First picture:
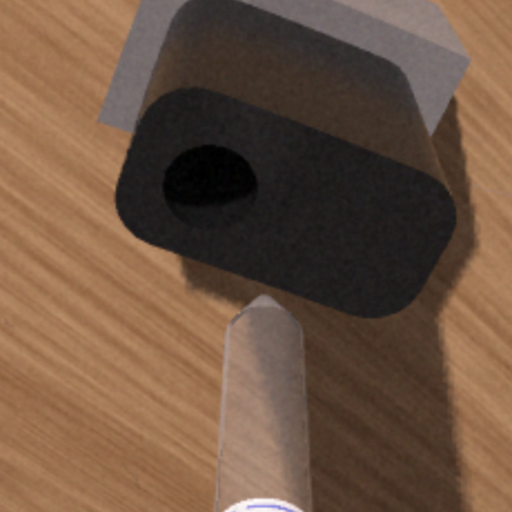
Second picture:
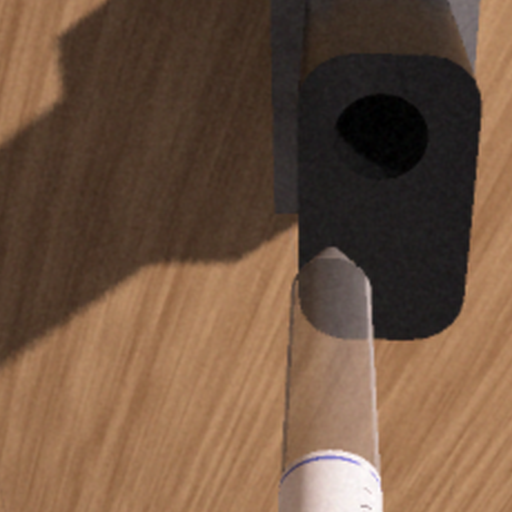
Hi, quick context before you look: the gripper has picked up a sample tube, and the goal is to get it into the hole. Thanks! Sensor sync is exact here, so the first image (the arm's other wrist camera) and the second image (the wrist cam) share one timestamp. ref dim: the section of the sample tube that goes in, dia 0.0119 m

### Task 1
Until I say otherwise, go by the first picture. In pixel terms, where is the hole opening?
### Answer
(210, 188)
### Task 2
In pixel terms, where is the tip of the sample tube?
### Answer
(264, 302)
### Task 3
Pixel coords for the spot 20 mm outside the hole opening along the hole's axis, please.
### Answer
(203, 244)
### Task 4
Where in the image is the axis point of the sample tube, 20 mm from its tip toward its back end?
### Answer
(264, 375)
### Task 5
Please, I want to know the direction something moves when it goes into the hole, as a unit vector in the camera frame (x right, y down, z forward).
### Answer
[0.00, -0.65, 0.76]
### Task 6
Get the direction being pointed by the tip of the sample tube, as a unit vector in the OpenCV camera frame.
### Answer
[0.00, -0.65, 0.76]
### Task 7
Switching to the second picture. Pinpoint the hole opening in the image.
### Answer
(380, 137)
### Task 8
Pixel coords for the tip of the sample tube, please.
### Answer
(330, 254)
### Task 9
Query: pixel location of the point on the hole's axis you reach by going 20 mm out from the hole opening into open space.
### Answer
(386, 192)
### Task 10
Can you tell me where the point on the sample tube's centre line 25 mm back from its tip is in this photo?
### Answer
(330, 348)
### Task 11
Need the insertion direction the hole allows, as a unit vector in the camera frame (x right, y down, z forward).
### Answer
[0.00, -0.65, 0.76]
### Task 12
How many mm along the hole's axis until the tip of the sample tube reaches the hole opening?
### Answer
16.5 mm
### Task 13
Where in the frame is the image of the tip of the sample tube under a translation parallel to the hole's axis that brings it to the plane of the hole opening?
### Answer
(331, 205)
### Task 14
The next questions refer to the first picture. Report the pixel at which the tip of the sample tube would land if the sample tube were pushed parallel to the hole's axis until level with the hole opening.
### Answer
(264, 253)
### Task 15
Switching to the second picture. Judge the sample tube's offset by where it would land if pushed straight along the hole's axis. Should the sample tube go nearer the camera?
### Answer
Yes
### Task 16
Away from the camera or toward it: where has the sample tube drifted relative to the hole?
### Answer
Away from it
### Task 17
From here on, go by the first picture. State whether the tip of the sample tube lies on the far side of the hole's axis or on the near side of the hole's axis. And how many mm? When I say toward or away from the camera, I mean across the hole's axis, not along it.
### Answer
far side, 11.8 mm
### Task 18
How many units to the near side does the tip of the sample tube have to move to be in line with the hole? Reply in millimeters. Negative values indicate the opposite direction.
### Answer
11.8
